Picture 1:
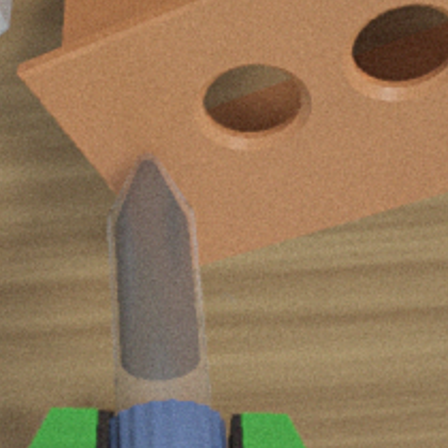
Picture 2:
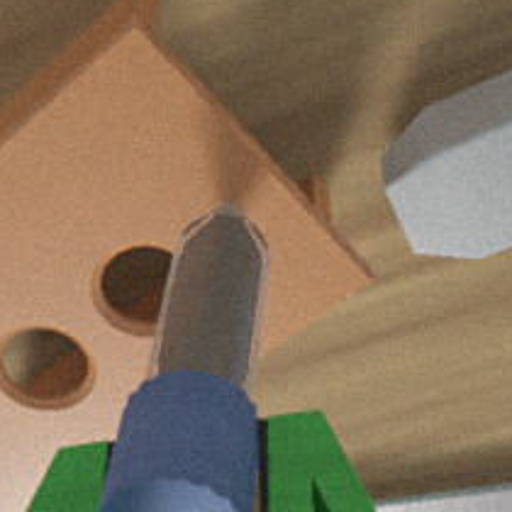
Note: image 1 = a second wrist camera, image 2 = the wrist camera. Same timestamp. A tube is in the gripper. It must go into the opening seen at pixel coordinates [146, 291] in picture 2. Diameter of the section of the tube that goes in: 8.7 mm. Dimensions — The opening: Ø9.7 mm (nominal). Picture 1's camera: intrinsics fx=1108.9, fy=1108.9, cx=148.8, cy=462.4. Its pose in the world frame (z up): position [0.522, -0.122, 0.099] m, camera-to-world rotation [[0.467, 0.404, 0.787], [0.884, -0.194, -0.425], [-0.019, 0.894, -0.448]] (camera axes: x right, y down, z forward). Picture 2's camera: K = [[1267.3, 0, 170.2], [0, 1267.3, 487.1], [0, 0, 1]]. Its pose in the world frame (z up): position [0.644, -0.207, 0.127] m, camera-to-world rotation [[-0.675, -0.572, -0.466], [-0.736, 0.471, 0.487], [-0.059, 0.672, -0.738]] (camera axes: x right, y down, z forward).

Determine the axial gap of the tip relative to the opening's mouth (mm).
0.2

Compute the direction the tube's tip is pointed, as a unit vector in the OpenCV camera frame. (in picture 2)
[0.13, -0.68, 0.72]

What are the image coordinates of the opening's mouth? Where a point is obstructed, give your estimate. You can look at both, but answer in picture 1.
(252, 109)

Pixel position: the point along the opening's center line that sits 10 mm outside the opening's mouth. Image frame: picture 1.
(254, 189)

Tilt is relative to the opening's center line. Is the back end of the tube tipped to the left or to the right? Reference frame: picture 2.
left

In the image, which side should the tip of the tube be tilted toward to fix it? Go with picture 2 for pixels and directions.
Left

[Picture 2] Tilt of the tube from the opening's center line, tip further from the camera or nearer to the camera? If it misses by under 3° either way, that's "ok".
ok

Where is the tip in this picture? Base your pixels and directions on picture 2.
(230, 211)

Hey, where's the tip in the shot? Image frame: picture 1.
(147, 160)

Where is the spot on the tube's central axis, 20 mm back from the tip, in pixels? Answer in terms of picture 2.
(208, 335)

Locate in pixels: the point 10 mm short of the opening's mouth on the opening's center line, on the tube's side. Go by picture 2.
(139, 350)

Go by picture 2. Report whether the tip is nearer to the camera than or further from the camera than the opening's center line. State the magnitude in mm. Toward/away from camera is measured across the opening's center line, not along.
10.1 mm nearer

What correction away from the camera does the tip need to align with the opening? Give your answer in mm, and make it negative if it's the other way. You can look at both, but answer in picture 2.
10.1

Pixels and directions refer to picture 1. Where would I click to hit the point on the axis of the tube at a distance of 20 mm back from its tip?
(157, 322)

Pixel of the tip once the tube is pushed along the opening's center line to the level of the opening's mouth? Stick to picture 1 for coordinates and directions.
(147, 158)

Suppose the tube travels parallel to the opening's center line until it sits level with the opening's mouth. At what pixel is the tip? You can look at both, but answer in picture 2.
(230, 209)
